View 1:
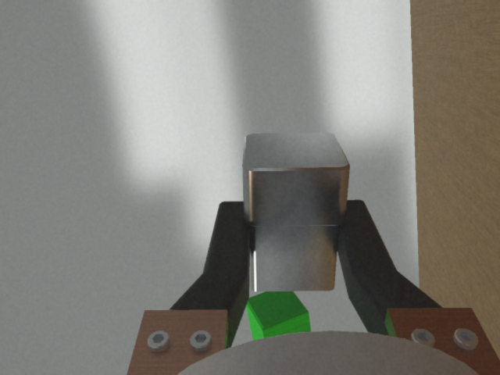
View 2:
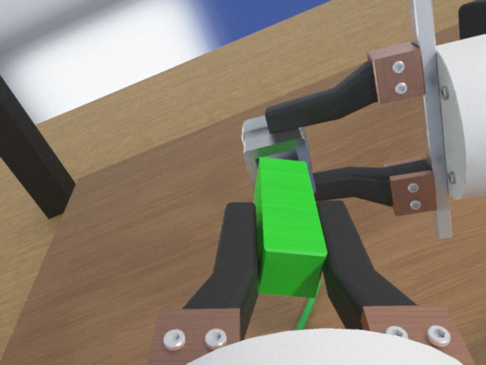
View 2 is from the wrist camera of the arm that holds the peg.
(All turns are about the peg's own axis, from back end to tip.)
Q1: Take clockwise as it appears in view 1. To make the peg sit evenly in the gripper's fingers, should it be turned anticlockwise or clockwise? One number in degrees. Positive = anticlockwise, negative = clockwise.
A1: -8
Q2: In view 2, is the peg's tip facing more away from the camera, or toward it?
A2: Away
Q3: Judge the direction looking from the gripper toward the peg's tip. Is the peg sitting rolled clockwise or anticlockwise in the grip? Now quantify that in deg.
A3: Clockwise, 8 degrees
